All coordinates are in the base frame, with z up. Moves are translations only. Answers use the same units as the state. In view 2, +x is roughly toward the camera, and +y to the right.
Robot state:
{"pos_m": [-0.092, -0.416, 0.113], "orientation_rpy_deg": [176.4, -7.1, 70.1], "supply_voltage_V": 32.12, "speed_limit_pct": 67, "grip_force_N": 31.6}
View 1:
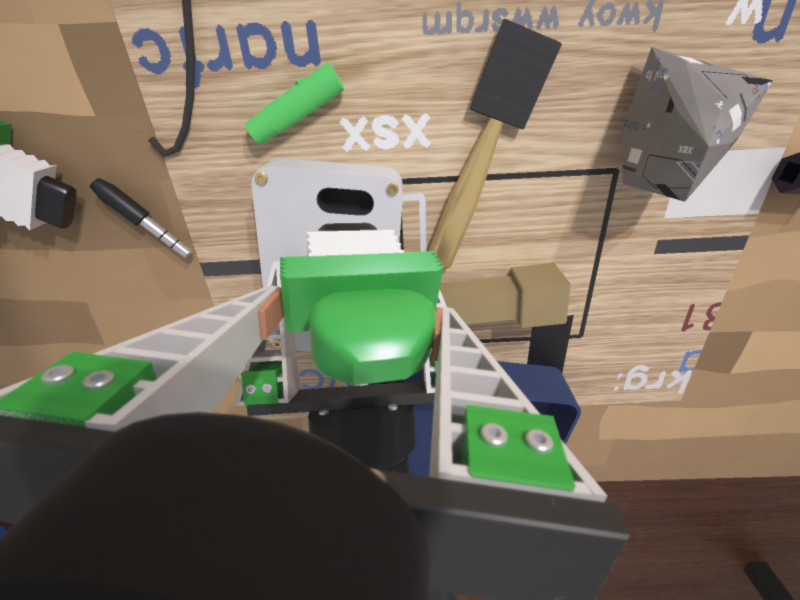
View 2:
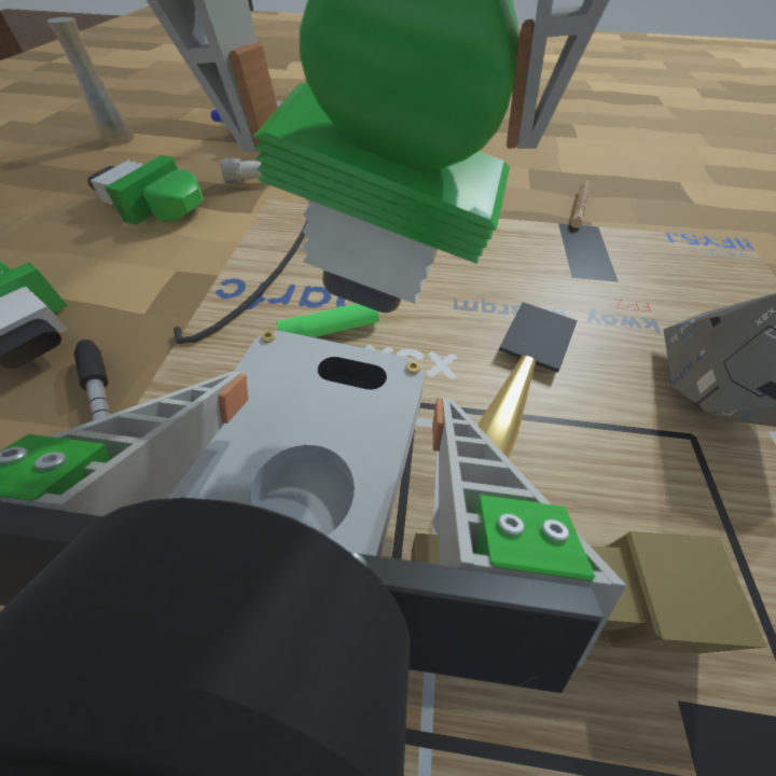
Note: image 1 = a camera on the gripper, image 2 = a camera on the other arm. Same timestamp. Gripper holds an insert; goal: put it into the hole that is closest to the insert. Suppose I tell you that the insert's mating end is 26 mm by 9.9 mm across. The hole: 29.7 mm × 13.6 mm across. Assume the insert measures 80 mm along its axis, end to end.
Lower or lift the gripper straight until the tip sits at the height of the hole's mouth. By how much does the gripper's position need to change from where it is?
[0.000, 0.000, -0.043]

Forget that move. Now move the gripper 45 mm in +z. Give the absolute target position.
[-0.092, -0.416, 0.158]
